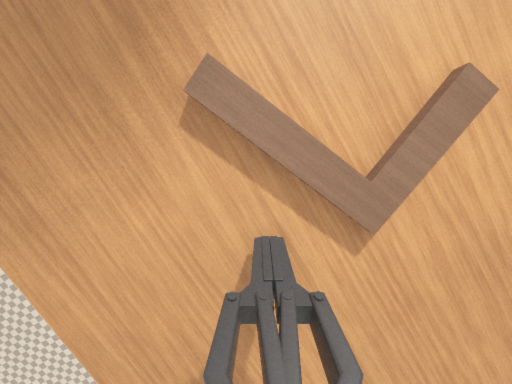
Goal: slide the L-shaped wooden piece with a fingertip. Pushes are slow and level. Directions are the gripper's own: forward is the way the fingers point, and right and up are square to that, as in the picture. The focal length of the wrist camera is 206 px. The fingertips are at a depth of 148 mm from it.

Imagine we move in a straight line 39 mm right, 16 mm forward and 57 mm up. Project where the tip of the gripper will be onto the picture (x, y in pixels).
(327, 161)

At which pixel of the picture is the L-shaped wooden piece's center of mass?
(342, 145)

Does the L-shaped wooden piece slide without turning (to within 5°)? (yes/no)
yes

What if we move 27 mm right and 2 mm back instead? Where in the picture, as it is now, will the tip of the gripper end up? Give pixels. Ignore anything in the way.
(307, 246)

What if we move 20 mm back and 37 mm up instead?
(272, 215)
